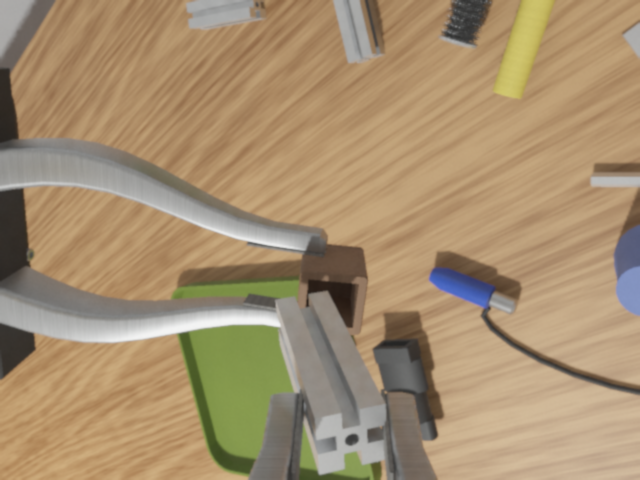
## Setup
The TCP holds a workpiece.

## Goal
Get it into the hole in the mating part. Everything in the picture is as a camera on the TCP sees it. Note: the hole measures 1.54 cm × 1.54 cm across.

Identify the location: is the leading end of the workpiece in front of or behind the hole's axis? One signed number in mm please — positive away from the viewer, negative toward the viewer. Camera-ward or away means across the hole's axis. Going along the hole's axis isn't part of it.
-1.0

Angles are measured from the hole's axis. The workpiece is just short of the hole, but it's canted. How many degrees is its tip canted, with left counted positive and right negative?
+14°

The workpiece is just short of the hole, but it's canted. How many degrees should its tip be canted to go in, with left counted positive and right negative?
-14°

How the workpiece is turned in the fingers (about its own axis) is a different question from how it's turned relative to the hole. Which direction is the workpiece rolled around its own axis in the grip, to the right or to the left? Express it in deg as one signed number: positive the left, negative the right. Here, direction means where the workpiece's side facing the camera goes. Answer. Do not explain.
2

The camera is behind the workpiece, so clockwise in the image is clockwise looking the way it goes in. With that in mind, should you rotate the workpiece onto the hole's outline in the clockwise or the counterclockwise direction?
Rotate it in the clockwise direction.

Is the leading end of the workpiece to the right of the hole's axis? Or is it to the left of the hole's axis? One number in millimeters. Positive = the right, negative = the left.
-8.0

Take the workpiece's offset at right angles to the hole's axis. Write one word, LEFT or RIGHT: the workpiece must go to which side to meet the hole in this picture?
RIGHT
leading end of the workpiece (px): (303, 318)
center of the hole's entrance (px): (331, 304)
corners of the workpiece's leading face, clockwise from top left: (275, 299), (327, 290), (330, 335), (280, 344)
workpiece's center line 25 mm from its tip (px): (323, 368)
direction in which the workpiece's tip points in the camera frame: [-0.24, -0.38, 0.90]
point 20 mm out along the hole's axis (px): (331, 338)
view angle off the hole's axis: 28°
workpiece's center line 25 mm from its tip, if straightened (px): (299, 368)
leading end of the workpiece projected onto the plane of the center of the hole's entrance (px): (304, 300)
